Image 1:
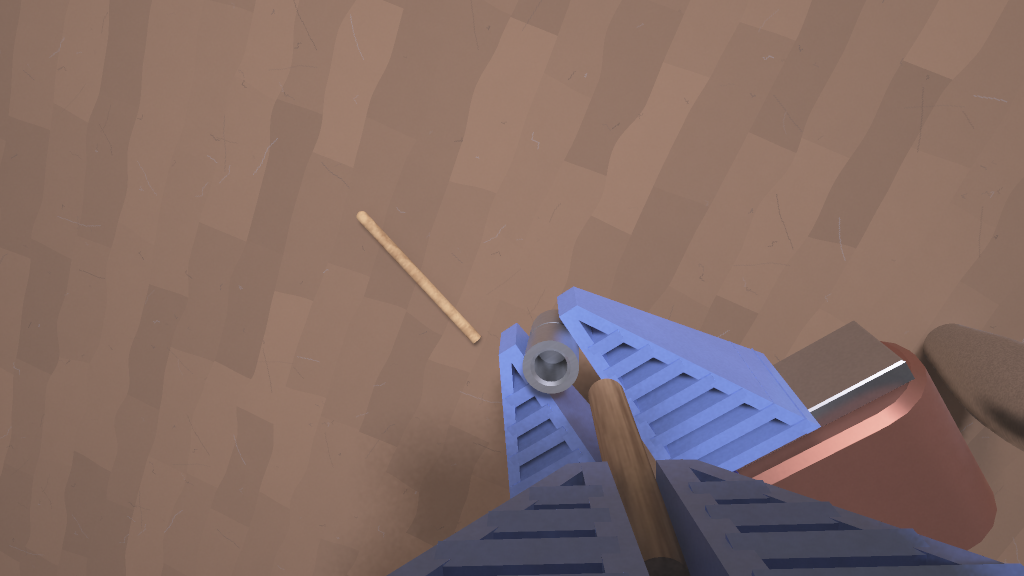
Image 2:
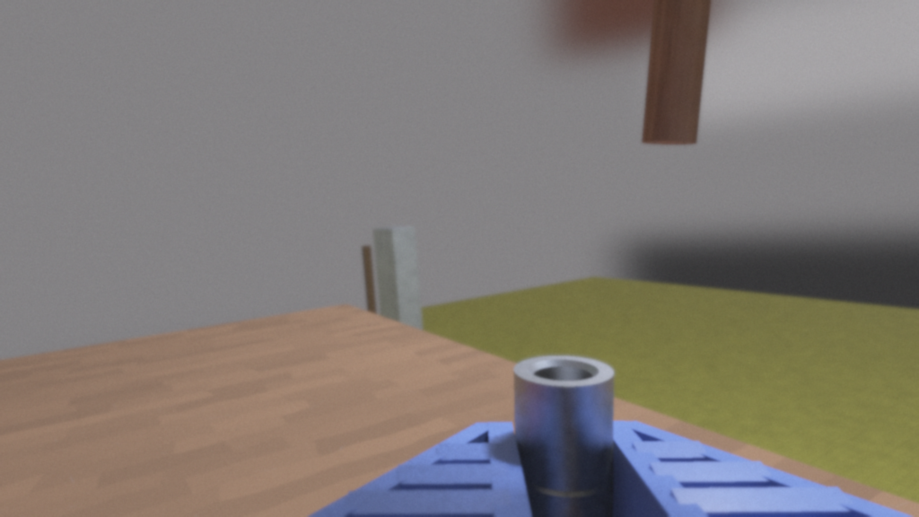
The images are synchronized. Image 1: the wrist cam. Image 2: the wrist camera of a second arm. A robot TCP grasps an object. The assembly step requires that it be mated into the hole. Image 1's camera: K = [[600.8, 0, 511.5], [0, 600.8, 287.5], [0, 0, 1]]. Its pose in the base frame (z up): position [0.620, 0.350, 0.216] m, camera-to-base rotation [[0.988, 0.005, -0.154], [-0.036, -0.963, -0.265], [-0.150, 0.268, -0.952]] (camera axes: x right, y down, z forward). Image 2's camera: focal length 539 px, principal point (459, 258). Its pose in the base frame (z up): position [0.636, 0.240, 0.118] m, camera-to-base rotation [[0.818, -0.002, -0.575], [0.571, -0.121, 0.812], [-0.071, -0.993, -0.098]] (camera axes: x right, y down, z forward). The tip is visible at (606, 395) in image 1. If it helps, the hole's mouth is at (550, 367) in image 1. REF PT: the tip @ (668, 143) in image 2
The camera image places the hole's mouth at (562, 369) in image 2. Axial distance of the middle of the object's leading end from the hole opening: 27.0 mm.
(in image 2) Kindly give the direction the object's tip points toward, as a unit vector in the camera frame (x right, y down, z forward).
[-0.04, 0.99, 0.15]

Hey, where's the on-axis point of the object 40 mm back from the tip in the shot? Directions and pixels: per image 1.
(653, 560)

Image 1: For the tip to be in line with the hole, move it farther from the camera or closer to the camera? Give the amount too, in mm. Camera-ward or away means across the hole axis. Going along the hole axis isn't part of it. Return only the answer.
farther, 6 mm

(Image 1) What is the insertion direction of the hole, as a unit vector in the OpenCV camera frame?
[0.11, -0.25, 0.96]

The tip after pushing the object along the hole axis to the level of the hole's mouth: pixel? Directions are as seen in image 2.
(665, 370)

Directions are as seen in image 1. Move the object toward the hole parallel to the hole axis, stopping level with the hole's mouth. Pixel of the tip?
(600, 341)

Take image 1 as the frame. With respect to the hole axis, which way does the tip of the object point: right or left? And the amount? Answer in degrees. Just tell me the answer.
left, 4.4°

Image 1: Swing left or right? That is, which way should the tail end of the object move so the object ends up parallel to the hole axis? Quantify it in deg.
left, 4.4°

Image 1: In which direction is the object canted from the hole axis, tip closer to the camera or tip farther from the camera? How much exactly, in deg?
farther, 0.1°

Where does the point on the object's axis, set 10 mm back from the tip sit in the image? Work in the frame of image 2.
(677, 52)

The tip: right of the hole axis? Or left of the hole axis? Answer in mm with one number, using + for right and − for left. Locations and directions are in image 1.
+10

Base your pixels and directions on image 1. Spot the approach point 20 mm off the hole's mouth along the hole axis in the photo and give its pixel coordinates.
(545, 408)

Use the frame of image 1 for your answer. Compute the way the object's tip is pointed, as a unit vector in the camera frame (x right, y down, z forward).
[0.03, -0.25, 0.97]

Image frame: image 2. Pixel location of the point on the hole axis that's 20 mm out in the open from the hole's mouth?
(562, 206)

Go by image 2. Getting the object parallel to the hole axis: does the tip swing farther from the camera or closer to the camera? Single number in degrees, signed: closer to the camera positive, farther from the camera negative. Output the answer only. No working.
+1.4
